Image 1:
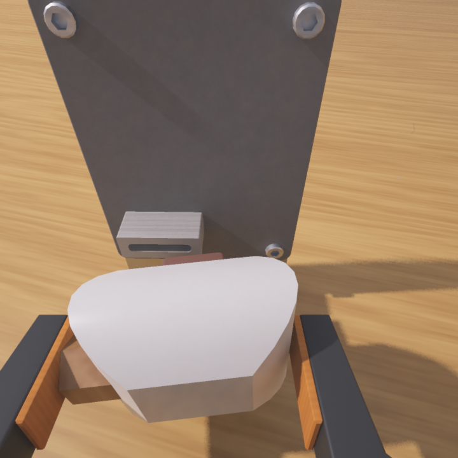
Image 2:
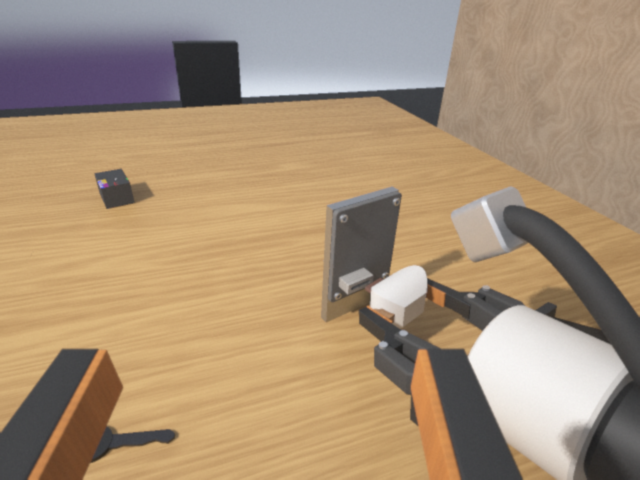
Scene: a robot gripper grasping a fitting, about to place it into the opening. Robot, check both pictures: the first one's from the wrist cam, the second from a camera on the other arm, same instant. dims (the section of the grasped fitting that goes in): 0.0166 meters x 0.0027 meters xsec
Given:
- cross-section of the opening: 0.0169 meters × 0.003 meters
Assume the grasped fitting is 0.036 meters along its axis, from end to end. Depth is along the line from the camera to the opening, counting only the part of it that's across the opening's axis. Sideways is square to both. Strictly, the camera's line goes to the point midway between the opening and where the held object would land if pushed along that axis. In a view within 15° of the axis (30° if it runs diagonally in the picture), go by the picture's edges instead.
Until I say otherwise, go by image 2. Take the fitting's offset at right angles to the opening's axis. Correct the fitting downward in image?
Yes
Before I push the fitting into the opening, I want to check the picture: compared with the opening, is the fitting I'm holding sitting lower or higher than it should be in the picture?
higher
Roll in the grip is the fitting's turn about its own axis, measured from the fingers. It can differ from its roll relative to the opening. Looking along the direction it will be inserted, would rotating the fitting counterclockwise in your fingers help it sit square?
No
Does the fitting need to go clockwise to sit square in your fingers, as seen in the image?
Yes
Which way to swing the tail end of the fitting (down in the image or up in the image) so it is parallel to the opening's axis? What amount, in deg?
down, 6.1 degrees
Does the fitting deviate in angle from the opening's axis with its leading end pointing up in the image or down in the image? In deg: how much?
down, 6.1 degrees
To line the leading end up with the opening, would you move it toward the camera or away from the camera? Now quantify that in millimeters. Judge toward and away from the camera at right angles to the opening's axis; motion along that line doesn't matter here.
toward, 7 mm
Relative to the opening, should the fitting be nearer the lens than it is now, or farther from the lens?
Nearer
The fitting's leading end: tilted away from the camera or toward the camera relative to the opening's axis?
toward
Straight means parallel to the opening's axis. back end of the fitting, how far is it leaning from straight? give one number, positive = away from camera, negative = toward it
+2.4°
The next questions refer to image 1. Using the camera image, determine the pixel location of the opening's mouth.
(159, 248)
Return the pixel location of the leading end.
(193, 258)
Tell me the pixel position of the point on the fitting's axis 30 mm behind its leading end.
(195, 369)
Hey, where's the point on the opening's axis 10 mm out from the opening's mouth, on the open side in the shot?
(153, 278)
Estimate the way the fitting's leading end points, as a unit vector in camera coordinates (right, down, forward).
[-0.09, -0.67, 0.73]
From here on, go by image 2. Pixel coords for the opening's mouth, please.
(360, 284)
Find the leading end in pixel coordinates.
(373, 283)
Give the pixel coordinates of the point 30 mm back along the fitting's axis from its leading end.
(407, 305)
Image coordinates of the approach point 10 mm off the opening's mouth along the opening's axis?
(370, 292)
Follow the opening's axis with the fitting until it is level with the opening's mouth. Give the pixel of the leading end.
(370, 282)
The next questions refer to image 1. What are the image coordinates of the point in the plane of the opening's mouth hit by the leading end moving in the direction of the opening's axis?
(194, 252)
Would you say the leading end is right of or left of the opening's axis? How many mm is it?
right, 9 mm
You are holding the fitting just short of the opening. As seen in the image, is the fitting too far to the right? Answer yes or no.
Yes
